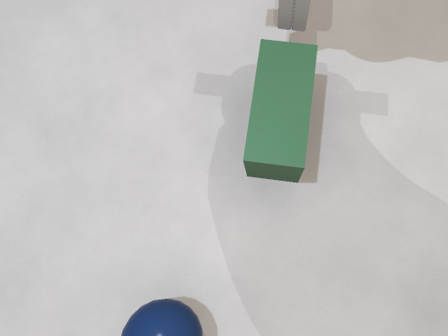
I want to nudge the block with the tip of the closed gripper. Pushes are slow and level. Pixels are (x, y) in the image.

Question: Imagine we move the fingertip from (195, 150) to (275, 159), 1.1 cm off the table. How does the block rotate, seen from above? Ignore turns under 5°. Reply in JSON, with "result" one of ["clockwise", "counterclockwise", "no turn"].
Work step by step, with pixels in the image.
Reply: In the image, it goes mostly right.
The center of mass is at (280, 114). Projected to the push's height, it's at (279, 119).
The push's line passes below the center of mass.
Pushing right, below the center of mass, turns it counterclockwise.
Answer: {"result": "counterclockwise"}
